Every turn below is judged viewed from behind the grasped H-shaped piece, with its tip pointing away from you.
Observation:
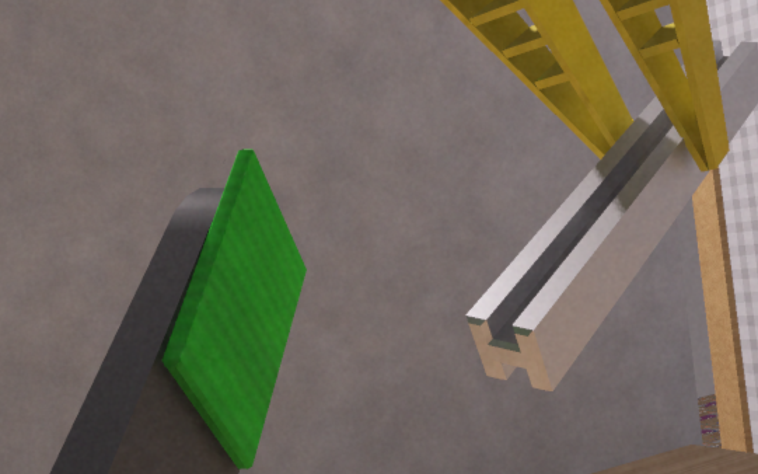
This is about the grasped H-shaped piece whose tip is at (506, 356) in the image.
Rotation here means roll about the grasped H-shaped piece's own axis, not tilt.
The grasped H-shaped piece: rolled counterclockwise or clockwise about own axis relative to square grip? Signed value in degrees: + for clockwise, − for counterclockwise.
-19
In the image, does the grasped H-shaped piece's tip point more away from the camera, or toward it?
toward
